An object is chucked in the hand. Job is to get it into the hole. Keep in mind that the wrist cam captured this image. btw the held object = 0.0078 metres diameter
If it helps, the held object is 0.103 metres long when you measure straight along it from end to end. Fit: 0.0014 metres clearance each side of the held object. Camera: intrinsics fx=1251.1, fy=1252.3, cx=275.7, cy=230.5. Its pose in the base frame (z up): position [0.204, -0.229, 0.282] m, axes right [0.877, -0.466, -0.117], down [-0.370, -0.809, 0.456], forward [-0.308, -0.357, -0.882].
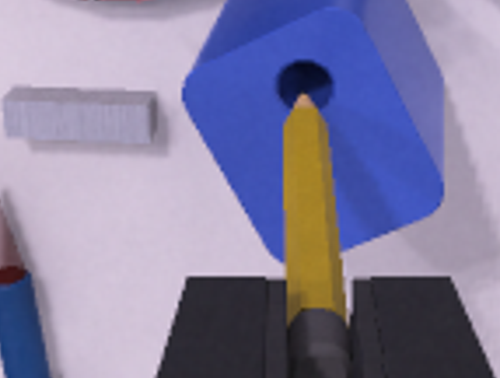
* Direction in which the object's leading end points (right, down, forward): [0.00, -0.42, 0.91]
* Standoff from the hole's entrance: 1 mm
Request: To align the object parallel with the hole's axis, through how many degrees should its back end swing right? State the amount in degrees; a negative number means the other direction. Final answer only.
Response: -6
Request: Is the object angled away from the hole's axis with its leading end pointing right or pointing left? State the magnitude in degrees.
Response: 6° left
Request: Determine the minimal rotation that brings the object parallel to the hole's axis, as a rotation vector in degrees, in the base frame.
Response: [-1, -7, 0]
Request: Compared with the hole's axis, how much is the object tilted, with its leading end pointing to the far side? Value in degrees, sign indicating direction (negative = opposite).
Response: 4
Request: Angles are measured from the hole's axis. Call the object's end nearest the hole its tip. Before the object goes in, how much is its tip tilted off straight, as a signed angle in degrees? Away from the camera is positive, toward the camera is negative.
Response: +4°
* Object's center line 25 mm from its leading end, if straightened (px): [288, 144]
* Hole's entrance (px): [304, 88]
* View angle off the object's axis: 18°
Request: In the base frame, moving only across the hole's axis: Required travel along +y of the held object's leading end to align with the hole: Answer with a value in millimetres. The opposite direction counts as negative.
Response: 0
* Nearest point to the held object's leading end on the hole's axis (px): [304, 90]
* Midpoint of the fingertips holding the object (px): [318, 332]
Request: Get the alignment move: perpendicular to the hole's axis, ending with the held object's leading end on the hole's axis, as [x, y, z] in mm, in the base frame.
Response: [0.3, 0.2, 0.0]
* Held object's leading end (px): [303, 92]
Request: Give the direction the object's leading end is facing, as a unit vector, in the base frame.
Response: [-0.13, 0.01, -0.99]
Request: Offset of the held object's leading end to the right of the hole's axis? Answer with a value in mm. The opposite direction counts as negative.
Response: 0
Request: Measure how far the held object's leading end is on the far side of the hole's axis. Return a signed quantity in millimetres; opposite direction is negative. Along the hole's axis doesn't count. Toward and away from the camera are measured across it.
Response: 0
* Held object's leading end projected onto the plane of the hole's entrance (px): [303, 90]
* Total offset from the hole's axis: 0 mm
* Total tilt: 7°
